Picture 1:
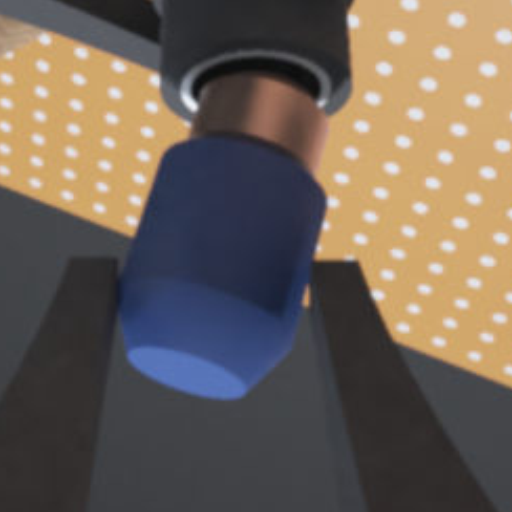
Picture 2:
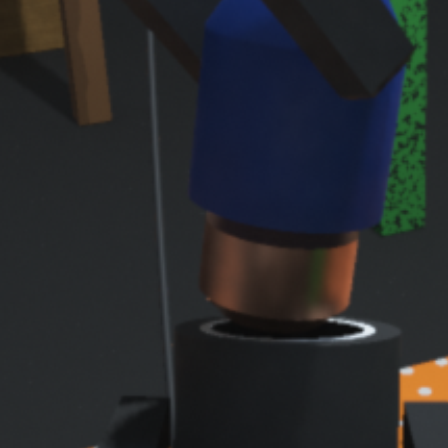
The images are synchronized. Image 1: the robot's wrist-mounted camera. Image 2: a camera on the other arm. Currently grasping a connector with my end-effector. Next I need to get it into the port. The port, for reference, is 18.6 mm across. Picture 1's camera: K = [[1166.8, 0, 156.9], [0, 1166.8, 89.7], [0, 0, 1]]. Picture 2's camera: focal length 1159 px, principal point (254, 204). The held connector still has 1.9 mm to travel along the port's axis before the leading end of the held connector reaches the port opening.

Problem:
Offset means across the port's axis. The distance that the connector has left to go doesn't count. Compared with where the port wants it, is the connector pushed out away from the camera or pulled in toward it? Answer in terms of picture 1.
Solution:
Pulled in

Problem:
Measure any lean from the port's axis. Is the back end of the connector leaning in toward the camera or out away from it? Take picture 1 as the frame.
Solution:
toward

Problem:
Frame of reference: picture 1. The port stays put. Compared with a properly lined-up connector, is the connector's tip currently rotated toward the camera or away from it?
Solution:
The tip is rotated 2° away from the camera.

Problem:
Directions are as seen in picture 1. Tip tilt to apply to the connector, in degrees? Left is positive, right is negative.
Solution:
+16°
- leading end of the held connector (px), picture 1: (269, 97)
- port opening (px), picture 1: (255, 90)
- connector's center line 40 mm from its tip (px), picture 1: (188, 368)
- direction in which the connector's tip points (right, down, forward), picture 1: [0.29, -0.82, 0.48]
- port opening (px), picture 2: (287, 328)
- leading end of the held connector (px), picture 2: (271, 311)
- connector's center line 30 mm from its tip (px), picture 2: (302, 67)
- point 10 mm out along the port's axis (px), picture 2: (288, 245)
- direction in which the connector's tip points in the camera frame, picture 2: [-0.12, 0.95, 0.28]
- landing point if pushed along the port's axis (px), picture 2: (270, 327)
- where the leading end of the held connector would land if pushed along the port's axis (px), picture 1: (268, 85)

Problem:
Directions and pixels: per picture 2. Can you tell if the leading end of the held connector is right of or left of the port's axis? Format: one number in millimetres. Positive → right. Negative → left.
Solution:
-2.0

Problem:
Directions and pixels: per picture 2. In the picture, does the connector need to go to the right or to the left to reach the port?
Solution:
It needs to go to the right.

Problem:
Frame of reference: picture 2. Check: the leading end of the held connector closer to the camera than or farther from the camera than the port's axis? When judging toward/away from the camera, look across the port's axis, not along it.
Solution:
farther

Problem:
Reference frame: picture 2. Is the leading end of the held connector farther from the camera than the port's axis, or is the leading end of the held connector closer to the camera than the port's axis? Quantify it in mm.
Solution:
farther, 1.0 mm
